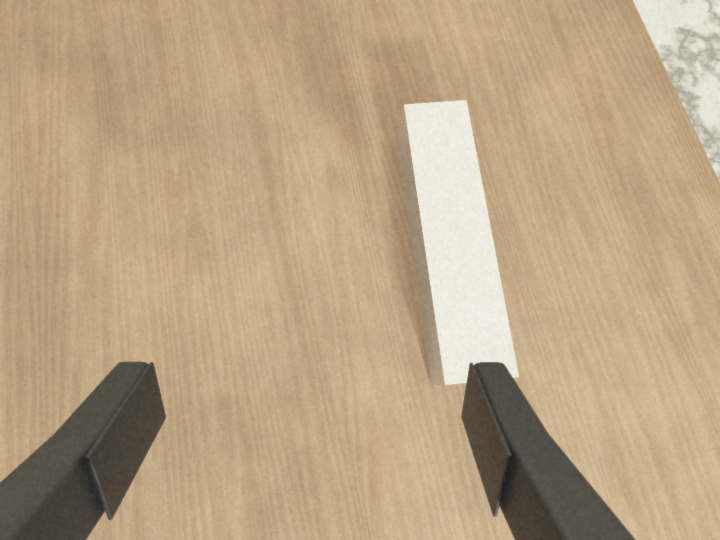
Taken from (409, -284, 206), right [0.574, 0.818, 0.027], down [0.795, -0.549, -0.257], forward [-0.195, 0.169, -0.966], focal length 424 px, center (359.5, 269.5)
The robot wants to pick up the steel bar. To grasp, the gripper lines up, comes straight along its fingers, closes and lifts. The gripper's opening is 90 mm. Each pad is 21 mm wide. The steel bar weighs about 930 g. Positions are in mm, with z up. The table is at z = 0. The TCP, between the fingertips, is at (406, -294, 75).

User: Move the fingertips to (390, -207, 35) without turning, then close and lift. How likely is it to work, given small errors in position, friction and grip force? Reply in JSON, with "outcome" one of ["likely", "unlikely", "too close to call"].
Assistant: {"outcome": "too close to call"}
